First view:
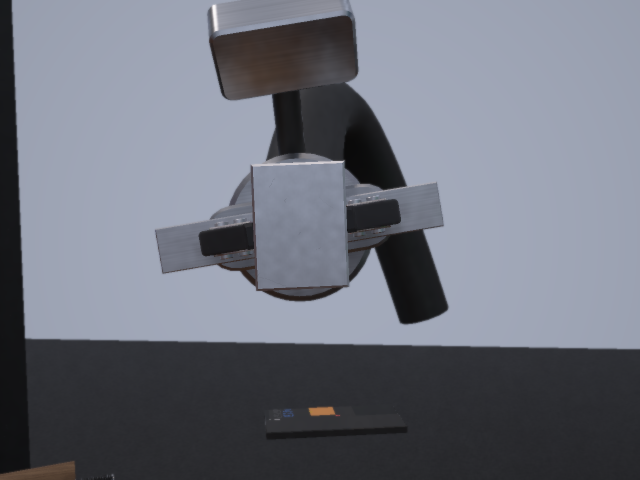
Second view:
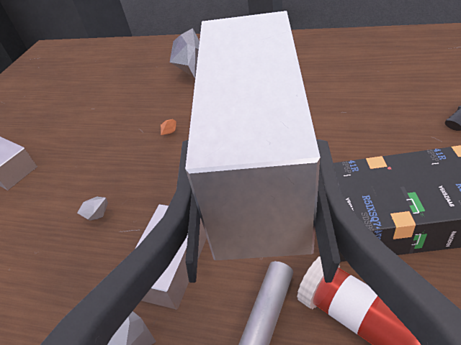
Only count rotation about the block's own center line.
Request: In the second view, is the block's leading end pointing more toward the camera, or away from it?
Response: Away
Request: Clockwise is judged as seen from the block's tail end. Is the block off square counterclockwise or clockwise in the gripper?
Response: Counterclockwise
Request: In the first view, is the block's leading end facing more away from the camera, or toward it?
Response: Toward
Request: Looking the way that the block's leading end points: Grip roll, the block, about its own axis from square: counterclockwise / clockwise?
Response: Counterclockwise
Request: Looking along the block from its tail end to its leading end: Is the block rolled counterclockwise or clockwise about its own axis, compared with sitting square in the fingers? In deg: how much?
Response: 7° counterclockwise
